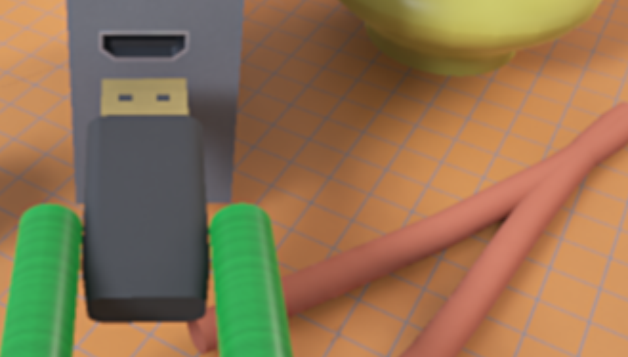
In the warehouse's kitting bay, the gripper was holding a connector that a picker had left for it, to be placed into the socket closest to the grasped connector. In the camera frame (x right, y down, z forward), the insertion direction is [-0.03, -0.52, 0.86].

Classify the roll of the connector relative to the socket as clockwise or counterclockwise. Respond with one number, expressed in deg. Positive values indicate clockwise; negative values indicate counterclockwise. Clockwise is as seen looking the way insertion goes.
0
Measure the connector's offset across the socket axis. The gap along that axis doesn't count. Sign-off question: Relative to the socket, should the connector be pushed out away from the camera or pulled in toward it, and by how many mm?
In toward the camera, 3.6 mm
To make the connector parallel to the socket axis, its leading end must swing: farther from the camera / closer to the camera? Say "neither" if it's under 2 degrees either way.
Farther
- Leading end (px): (144, 86)
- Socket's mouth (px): (143, 46)
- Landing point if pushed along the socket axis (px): (143, 63)
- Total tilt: 15 degrees
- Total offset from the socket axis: 0.36 cm
